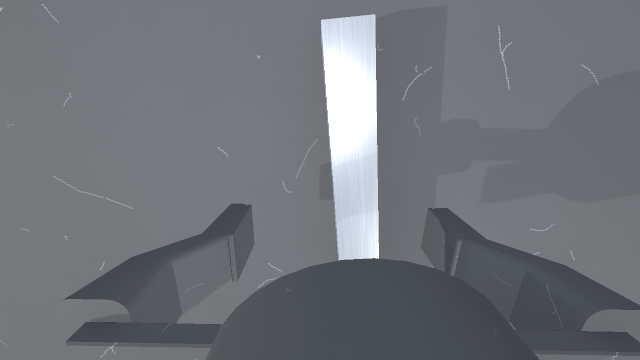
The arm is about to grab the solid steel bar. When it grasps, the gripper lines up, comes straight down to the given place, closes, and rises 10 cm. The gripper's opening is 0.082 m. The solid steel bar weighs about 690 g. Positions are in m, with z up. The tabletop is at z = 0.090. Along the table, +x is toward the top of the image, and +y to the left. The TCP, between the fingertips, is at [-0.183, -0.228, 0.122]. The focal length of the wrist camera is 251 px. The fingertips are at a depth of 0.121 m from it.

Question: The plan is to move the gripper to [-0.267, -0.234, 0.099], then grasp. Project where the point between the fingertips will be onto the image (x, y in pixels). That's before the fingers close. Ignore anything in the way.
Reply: [341, 320]

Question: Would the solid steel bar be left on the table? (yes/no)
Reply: yes
